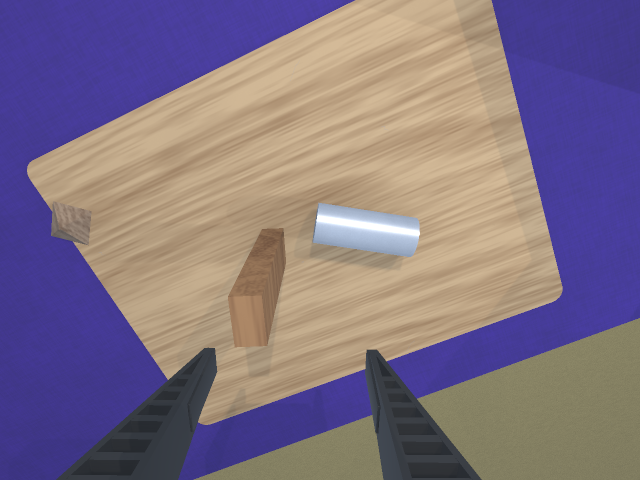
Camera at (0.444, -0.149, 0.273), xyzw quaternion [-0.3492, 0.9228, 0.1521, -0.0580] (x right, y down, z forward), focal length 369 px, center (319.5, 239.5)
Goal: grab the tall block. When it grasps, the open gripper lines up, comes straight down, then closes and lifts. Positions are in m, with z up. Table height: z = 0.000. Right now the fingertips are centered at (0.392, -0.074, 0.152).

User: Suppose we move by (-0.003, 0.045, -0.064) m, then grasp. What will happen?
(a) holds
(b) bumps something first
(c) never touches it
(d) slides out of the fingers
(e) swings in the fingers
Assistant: c

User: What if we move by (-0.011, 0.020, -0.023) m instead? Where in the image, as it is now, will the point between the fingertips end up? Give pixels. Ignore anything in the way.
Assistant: (284, 370)

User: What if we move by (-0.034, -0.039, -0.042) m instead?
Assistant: (400, 295)
